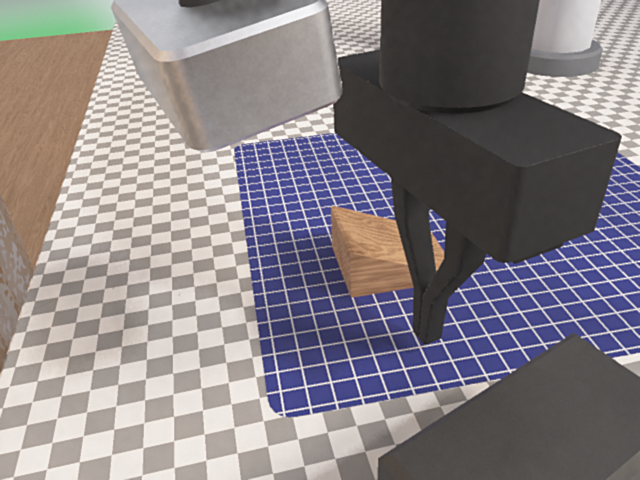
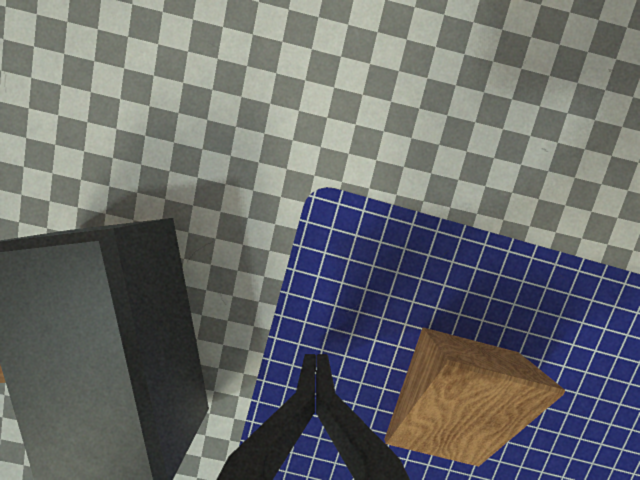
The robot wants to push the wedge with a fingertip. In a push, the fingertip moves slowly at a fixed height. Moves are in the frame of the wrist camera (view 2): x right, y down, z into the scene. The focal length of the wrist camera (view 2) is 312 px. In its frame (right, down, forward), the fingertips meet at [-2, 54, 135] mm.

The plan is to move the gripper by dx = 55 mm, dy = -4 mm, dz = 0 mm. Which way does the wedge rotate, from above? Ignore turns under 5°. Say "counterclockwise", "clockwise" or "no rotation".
clockwise

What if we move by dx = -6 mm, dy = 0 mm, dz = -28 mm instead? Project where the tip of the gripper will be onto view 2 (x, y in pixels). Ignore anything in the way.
[298, 396]

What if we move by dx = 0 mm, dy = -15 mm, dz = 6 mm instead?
[316, 326]
